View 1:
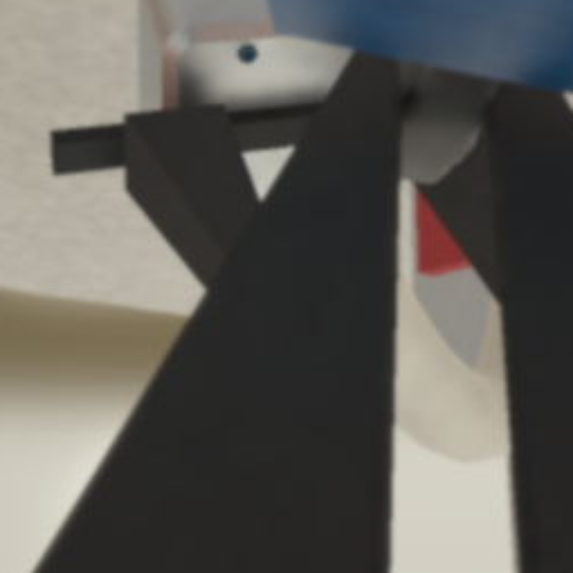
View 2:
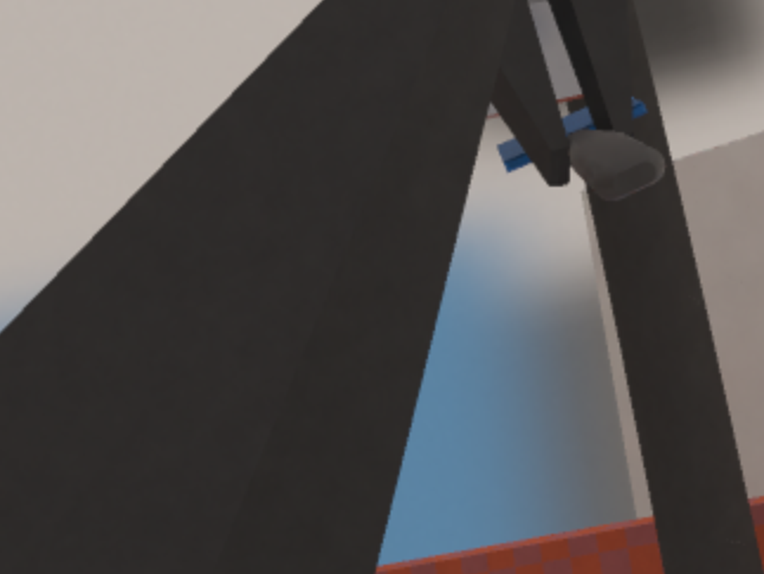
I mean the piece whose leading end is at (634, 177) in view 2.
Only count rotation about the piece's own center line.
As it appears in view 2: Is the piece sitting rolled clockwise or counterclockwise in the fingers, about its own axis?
Counterclockwise
